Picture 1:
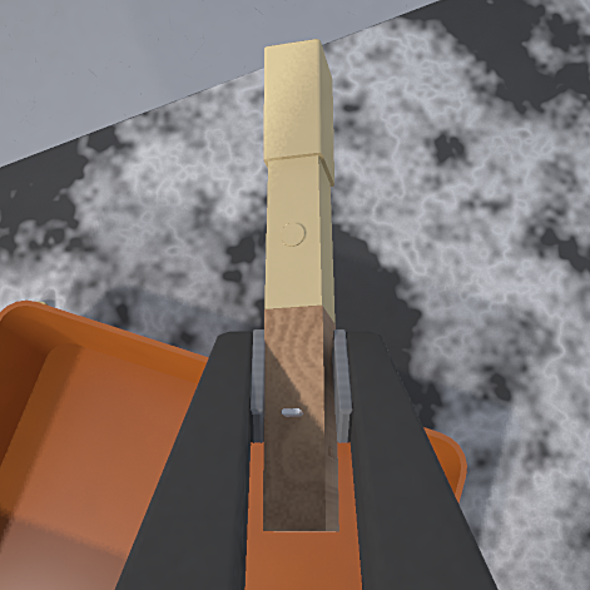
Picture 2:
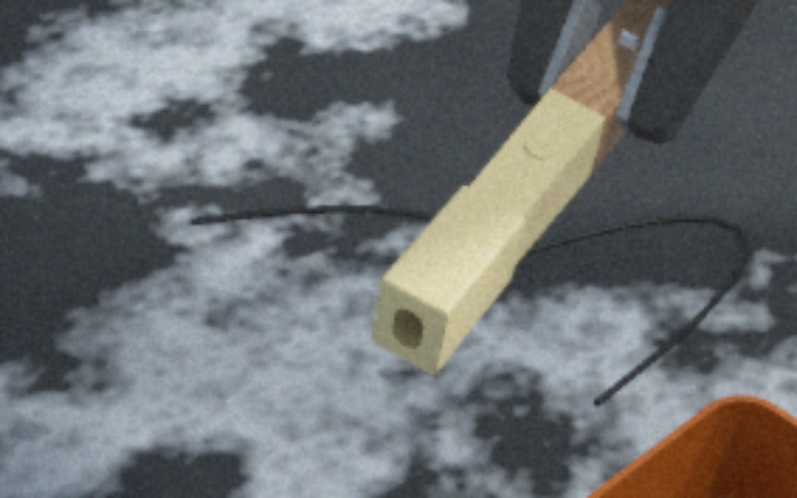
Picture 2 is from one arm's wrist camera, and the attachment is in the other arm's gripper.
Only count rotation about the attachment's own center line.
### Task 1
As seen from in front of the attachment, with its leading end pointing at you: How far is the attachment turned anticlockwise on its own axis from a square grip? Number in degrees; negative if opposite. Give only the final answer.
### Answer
-14
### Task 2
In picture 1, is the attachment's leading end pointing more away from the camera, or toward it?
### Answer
Away
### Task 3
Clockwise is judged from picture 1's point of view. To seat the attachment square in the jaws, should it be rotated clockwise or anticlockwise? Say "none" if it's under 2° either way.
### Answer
Clockwise
